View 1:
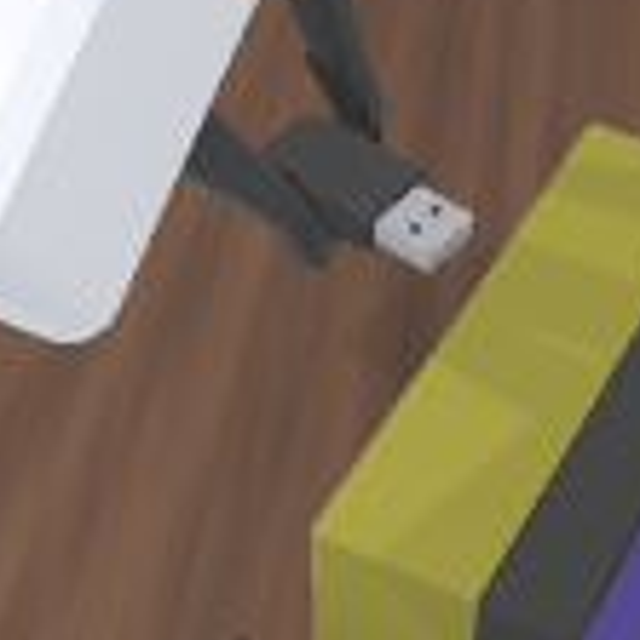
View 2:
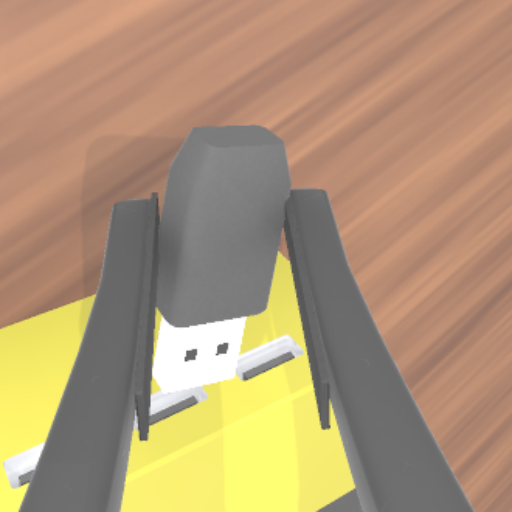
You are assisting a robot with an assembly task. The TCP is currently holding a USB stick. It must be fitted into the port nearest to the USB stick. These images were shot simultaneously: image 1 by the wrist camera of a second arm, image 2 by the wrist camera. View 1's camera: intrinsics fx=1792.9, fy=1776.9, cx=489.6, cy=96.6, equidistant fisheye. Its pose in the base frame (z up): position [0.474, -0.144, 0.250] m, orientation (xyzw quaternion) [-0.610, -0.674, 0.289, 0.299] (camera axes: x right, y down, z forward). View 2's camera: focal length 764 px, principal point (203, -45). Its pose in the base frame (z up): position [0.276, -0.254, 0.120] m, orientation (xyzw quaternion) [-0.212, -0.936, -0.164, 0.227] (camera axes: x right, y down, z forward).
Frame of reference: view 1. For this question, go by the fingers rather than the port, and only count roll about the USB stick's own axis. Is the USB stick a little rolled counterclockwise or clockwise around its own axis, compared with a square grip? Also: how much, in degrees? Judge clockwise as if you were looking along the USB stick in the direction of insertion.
counterclockwise, 28°
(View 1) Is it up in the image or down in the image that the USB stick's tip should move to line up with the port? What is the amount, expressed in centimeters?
down, 0.51 cm
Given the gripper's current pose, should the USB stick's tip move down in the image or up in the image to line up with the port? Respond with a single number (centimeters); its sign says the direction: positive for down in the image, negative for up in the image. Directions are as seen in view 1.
0.51
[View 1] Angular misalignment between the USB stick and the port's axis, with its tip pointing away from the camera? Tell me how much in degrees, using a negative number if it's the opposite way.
-8
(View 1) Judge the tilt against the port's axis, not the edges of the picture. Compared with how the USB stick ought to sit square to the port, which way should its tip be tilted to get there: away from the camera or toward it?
Away from the camera
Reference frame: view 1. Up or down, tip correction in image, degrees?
Up 9°
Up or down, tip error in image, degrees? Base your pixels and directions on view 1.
Down 9°
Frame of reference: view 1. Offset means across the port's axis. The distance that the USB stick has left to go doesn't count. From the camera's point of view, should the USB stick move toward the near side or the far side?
Toward the far side.
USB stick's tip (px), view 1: (452, 244)
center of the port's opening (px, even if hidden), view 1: (494, 293)
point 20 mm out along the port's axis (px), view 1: (388, 252)
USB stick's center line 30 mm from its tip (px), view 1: (317, 165)
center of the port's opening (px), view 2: (166, 402)
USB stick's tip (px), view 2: (193, 376)
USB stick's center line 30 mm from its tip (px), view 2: (228, 188)
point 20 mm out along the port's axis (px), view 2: (163, 293)
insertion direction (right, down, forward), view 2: [0.01, 0.97, 0.25]
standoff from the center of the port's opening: 0.89 cm
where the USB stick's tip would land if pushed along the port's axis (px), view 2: (193, 425)
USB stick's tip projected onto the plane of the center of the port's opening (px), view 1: (500, 263)
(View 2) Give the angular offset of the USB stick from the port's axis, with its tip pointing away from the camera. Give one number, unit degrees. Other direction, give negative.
-6
